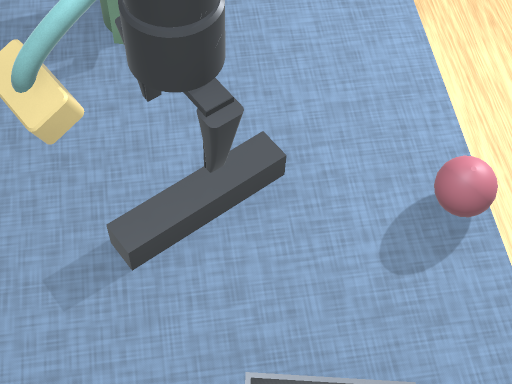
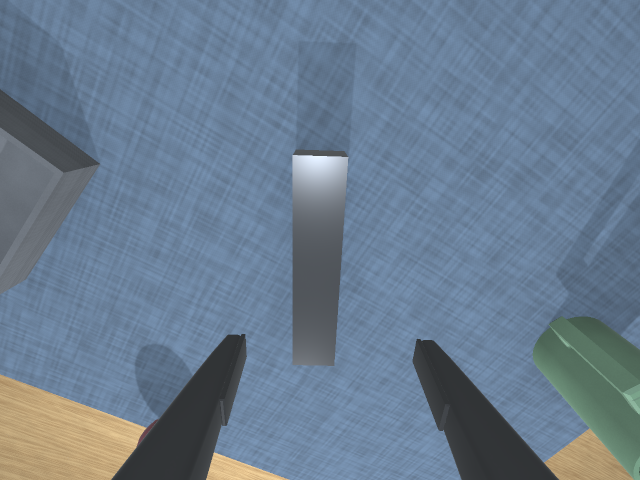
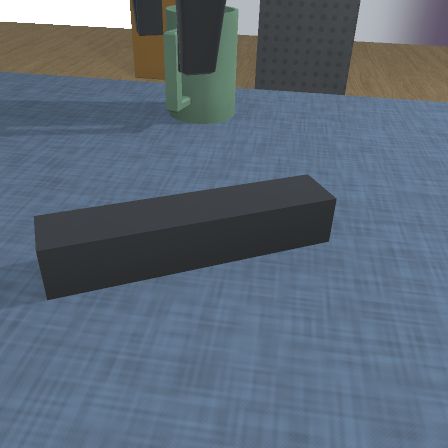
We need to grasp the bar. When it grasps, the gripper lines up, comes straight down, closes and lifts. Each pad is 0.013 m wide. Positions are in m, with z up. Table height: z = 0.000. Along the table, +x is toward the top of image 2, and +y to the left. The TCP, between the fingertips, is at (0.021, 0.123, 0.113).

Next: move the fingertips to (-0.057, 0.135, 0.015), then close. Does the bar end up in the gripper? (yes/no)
yes

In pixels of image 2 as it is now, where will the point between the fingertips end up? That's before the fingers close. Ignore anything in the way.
(311, 338)

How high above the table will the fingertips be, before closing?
0.015 m
